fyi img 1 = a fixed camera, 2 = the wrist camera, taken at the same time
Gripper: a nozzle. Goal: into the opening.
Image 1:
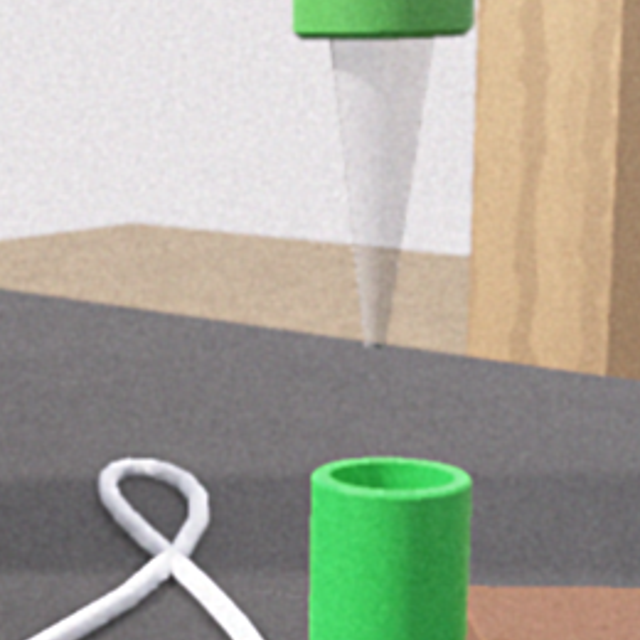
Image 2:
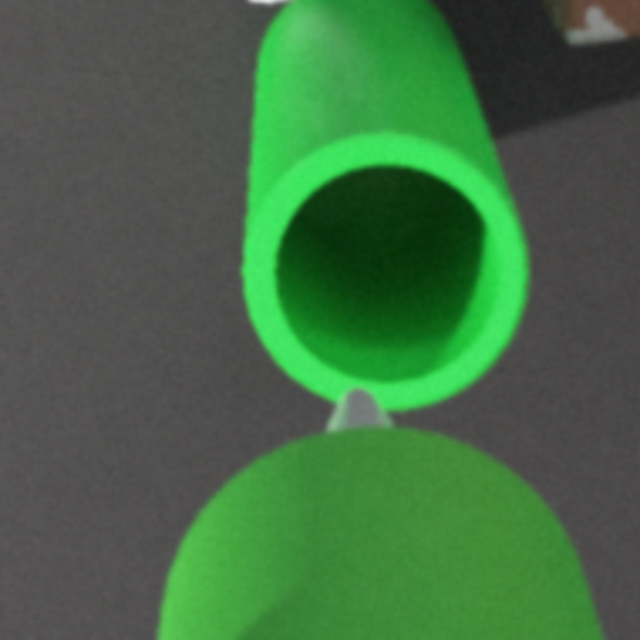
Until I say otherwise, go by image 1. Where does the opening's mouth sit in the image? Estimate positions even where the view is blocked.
(391, 475)

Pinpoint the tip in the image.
(375, 346)

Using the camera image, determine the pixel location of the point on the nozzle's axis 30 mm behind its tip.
(380, 85)

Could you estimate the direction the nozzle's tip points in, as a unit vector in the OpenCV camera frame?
[0.03, 0.98, 0.20]

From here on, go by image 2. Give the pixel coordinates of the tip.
(358, 406)

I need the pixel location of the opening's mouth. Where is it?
(386, 274)

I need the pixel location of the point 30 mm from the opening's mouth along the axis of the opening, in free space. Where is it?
(405, 409)

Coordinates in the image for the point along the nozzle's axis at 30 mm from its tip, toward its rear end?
(372, 586)

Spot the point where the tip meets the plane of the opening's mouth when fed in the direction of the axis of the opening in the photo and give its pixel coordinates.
(352, 333)

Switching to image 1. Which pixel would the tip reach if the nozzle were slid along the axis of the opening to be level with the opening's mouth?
(372, 483)

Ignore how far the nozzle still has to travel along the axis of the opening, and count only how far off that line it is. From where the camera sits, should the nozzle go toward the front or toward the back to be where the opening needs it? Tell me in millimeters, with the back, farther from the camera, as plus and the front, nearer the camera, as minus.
+4 mm

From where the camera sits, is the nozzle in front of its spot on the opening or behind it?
in front

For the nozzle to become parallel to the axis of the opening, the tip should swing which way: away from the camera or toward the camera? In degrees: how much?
0°

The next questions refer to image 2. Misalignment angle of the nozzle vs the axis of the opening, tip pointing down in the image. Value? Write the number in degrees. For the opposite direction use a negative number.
0
